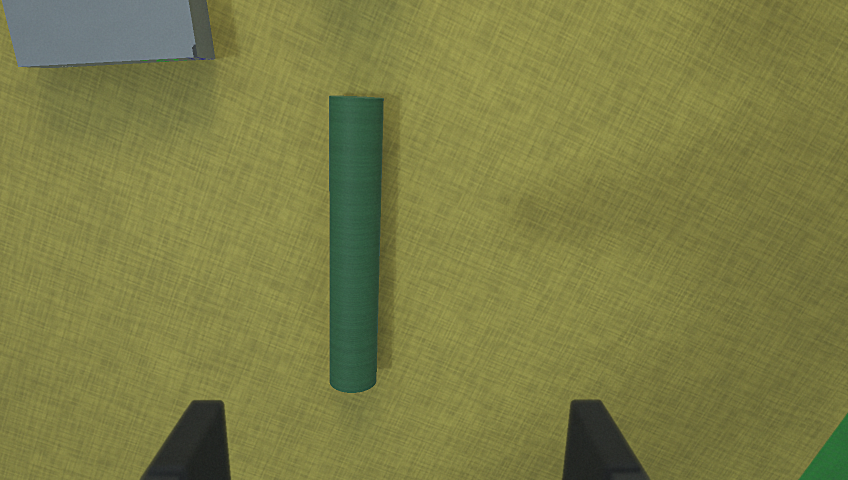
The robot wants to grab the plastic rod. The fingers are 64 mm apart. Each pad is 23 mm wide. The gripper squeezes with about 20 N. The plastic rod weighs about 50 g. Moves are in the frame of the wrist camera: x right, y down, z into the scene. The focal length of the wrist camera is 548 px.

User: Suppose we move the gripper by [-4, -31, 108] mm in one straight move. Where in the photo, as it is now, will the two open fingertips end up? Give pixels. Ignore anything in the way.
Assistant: [318, 267] and [482, 268]

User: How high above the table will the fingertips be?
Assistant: 49 mm

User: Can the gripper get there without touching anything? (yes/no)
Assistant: yes

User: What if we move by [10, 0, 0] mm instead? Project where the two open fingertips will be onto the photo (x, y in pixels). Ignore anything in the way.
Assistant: [283, 459] and [616, 457]

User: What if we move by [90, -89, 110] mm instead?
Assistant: [559, 118] and [719, 121]

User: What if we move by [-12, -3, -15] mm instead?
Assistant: [122, 475] and [512, 472]

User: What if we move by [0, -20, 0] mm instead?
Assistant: [230, 351] and [563, 352]

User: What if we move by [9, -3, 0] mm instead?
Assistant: [276, 442] and [609, 441]
